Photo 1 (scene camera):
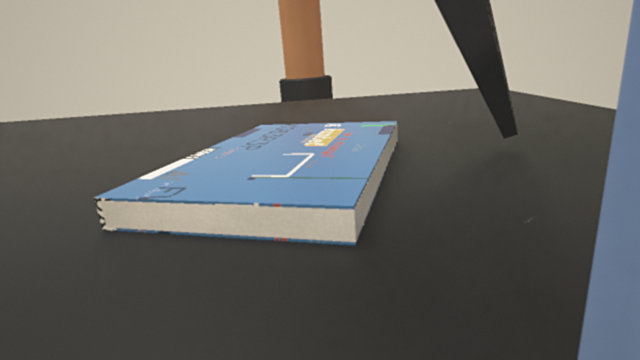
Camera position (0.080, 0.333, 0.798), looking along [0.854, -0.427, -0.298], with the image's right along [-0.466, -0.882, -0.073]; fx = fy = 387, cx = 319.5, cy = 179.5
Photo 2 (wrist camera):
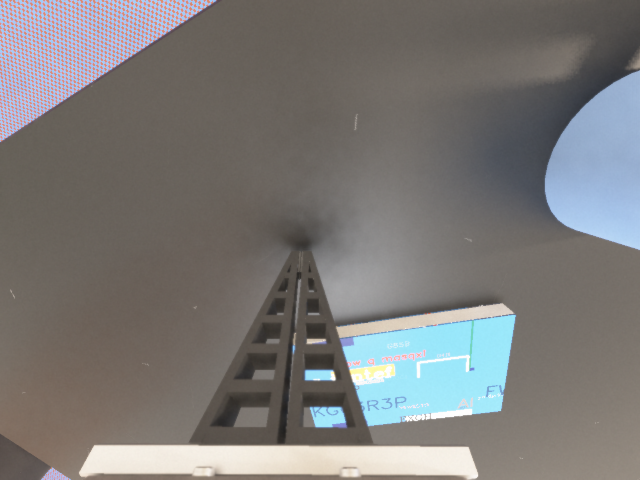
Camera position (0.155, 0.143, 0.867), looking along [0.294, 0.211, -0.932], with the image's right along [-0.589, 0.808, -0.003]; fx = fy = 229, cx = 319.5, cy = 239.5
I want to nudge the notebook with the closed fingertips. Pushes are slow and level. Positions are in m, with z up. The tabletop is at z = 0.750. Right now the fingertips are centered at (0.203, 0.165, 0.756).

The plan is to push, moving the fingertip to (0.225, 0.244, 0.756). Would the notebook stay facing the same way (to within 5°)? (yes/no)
yes
